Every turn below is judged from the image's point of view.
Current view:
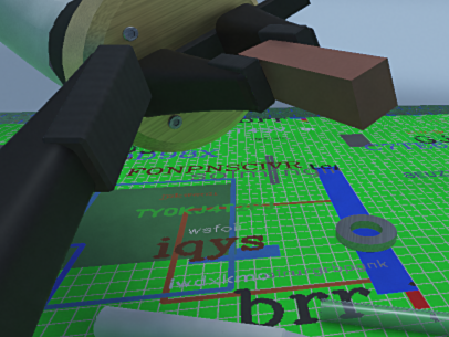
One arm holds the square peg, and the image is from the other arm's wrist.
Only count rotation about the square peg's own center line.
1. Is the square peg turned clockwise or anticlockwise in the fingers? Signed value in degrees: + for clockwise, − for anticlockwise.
+7

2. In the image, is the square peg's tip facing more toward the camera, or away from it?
Toward
